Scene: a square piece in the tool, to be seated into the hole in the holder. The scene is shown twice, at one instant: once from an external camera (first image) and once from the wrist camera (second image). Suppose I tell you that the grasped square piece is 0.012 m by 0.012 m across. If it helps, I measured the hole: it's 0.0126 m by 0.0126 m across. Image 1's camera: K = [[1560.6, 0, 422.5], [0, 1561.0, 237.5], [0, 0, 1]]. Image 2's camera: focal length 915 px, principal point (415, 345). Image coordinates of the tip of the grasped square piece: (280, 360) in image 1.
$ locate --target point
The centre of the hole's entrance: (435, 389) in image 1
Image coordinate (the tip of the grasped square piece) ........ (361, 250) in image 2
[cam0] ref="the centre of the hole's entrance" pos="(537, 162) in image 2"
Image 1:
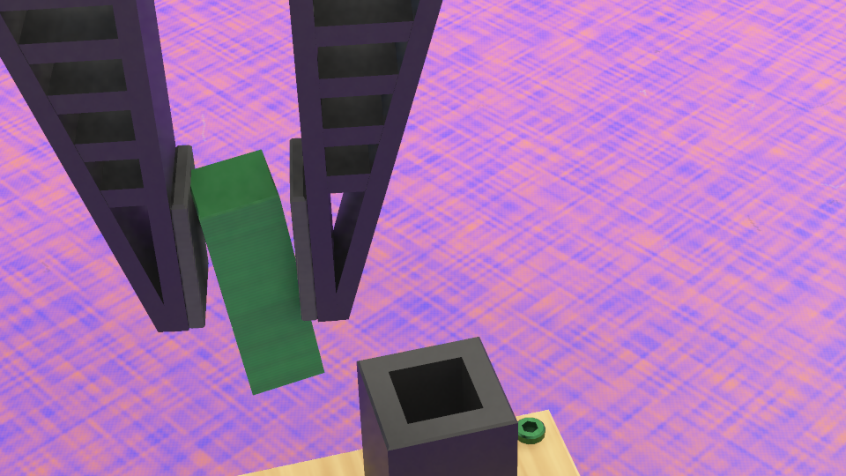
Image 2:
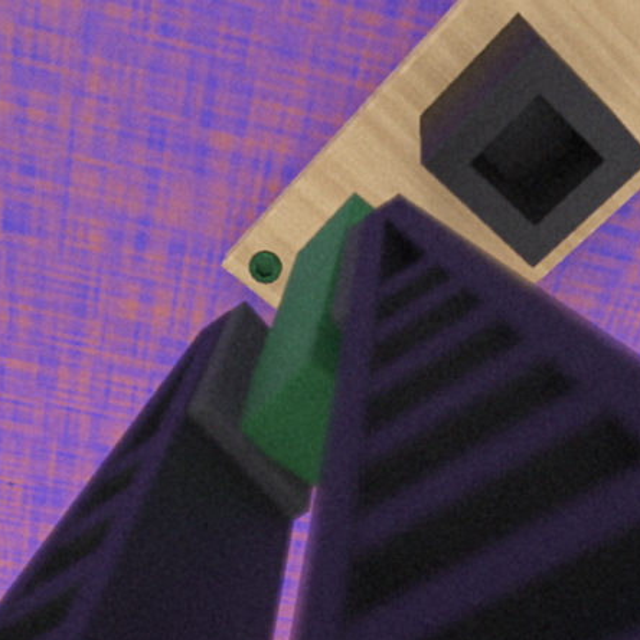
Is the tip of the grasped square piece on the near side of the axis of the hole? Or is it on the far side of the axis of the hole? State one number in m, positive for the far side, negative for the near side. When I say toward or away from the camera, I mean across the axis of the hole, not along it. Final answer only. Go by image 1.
0.0050

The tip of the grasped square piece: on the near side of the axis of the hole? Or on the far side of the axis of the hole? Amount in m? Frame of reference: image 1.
Far side, 0.0050 m

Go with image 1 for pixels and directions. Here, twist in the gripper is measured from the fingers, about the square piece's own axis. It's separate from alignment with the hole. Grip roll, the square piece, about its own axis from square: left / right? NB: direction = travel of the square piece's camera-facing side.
Right

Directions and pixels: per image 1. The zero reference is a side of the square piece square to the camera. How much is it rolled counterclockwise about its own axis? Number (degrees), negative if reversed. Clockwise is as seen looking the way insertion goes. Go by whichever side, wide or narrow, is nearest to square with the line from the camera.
2

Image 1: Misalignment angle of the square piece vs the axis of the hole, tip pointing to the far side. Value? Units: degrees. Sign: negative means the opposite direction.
3

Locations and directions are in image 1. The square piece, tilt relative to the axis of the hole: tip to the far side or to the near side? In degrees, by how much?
Far side, 3°

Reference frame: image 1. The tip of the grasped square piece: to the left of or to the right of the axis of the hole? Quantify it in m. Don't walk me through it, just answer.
Left, 0.0247 m

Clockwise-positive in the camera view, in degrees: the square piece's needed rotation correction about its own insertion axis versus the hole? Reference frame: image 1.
2°

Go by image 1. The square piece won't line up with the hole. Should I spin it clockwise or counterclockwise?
Spin it 2° clockwise.
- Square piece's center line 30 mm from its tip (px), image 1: (242, 223)
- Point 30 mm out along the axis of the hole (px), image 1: (431, 245)
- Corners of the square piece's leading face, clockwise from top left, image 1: (237, 346), (307, 325), (325, 373), (253, 396)
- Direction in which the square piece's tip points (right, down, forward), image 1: [0.13, 0.73, 0.67]
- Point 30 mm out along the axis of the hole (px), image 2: (572, 243)
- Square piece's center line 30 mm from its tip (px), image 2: (330, 384)
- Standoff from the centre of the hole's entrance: 0.0045 m
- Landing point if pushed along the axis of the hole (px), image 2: (362, 238)
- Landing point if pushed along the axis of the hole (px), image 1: (283, 380)

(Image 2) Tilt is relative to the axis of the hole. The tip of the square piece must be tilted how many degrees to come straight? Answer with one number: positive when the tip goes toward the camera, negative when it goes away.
-6°

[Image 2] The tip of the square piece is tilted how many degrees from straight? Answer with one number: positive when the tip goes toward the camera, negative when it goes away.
+6°
